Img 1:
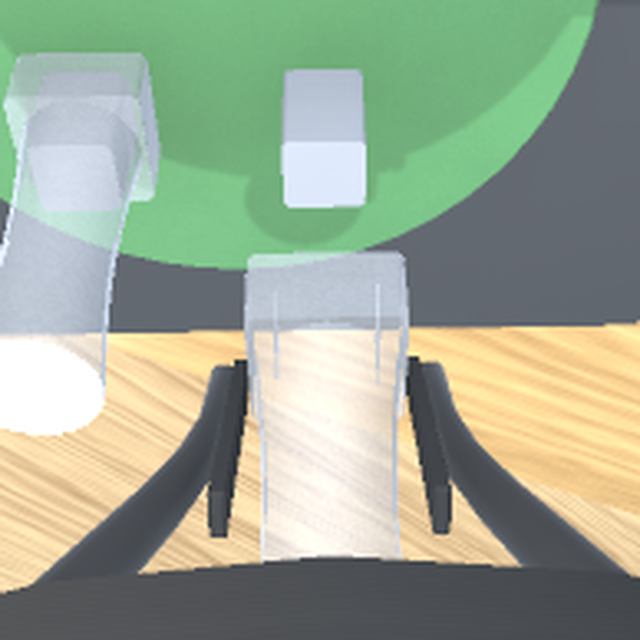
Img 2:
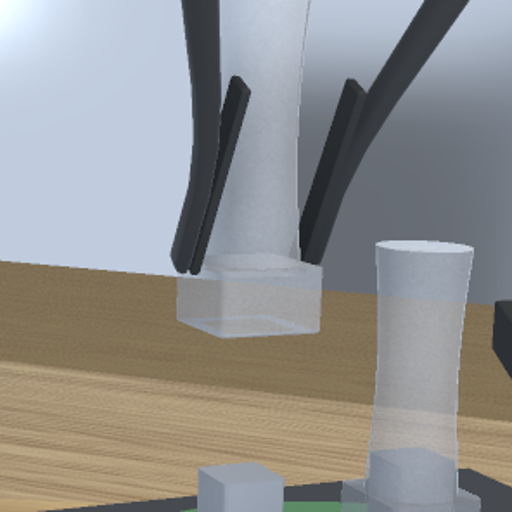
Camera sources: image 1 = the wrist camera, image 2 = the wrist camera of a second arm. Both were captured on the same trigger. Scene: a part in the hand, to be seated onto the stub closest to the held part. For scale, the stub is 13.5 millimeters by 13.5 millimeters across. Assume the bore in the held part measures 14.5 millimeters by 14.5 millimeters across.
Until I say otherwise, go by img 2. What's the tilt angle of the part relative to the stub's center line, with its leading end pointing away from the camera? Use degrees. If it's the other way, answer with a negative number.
0
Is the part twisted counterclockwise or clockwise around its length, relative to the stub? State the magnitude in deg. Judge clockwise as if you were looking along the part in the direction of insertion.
0°
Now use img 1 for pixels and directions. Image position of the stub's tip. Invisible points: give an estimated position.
(324, 175)
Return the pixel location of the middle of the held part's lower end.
(326, 306)
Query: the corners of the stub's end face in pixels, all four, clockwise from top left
(281, 142), (366, 141), (365, 206), (284, 207)
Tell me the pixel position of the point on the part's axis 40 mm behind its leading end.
(330, 541)
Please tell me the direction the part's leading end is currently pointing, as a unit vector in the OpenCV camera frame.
[-0.02, -0.74, 0.67]
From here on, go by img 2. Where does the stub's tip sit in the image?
(241, 473)
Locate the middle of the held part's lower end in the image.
(246, 326)
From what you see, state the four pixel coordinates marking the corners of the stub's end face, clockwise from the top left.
(196, 467), (255, 461), (286, 479), (225, 485)
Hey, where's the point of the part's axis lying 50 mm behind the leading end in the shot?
(256, 69)
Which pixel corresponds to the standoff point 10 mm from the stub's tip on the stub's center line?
(242, 424)
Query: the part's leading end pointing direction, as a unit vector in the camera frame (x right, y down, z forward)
[-0.03, 0.99, 0.16]
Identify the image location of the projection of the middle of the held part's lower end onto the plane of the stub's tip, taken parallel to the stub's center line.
(241, 473)
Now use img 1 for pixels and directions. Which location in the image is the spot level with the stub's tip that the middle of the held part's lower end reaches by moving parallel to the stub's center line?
(324, 175)
